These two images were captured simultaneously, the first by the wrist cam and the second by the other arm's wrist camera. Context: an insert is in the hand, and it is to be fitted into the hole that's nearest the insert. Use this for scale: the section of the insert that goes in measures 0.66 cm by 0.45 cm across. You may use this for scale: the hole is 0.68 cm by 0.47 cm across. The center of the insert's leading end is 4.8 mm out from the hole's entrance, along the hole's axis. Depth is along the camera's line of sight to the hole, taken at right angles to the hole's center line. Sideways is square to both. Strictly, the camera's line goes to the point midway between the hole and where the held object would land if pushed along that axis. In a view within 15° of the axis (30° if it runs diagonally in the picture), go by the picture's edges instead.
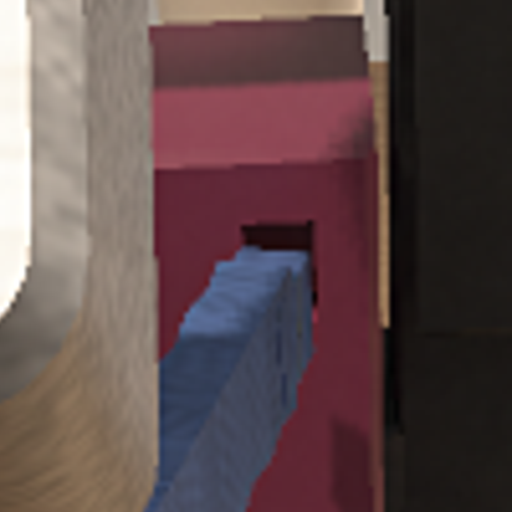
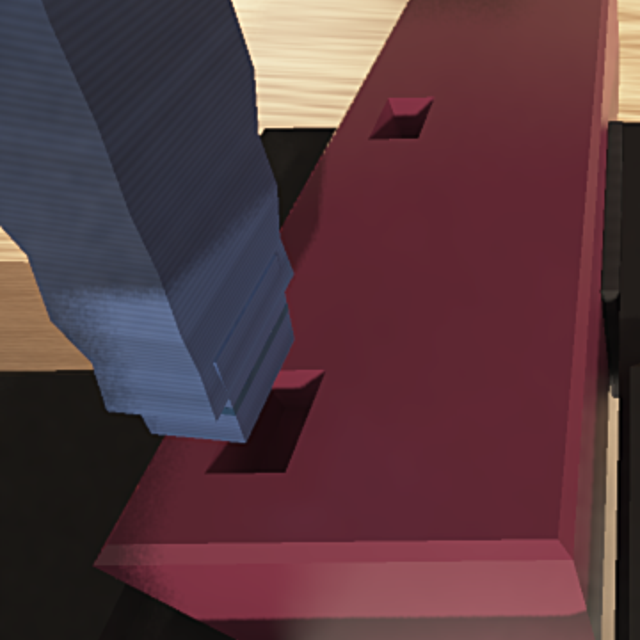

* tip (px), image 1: [278, 298]
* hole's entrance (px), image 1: [280, 274]
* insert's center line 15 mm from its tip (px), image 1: [215, 415]
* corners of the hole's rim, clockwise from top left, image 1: [241, 224], [314, 221], [318, 322], [248, 326]
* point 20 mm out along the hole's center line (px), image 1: [282, 420]
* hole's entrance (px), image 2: [269, 418]
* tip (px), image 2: [229, 385]
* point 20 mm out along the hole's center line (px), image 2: [53, 175]
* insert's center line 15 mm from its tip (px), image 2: [158, 188]
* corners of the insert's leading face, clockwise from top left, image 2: [215, 332], [295, 342], [246, 445], [153, 436]
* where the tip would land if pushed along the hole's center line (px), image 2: [267, 426]
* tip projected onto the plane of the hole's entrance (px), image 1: [278, 266]
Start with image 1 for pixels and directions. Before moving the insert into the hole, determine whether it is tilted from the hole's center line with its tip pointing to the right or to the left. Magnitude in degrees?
15 deg right
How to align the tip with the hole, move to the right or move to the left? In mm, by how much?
0 mm
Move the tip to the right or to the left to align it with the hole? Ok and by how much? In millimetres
0 mm
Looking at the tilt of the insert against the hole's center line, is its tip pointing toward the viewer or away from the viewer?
toward
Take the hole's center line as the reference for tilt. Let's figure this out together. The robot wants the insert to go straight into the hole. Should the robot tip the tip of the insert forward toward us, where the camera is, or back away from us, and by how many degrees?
Back away from us, 2 degrees.
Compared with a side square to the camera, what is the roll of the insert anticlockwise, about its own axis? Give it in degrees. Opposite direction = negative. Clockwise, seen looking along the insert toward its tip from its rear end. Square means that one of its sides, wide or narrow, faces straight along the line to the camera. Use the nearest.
30
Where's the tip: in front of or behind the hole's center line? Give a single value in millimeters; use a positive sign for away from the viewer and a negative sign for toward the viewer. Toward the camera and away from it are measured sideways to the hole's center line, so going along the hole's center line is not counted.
-1
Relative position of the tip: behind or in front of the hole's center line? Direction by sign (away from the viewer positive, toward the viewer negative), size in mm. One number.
-1
